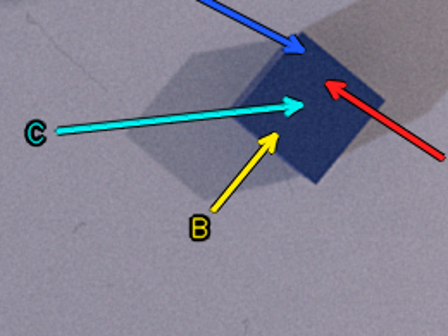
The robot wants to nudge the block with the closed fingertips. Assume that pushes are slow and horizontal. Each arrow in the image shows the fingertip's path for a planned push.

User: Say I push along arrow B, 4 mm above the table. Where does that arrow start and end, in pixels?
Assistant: From (213, 209) to (274, 135)

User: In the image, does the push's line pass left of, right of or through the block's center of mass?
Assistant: Through it

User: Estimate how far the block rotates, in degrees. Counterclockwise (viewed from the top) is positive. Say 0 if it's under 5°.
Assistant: 0
